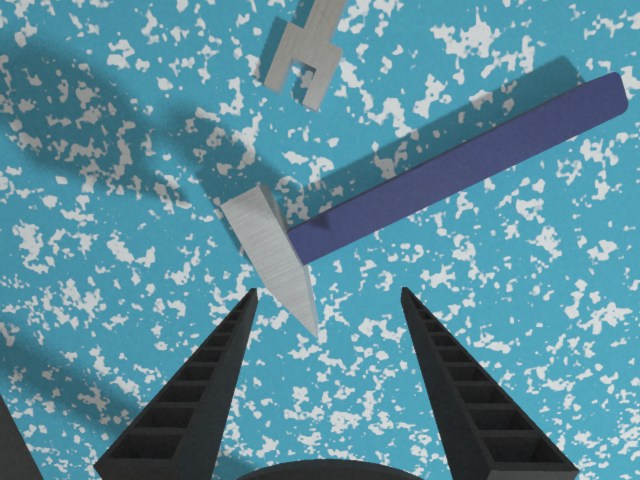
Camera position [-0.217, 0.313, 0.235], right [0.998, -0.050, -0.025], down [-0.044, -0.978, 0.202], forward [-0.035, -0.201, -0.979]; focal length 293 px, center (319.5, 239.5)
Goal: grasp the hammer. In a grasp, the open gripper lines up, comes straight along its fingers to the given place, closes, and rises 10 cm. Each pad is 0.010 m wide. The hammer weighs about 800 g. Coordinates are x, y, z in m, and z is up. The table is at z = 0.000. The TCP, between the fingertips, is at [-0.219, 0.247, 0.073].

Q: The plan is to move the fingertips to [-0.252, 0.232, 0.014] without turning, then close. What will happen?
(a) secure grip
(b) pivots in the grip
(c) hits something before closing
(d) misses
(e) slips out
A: b
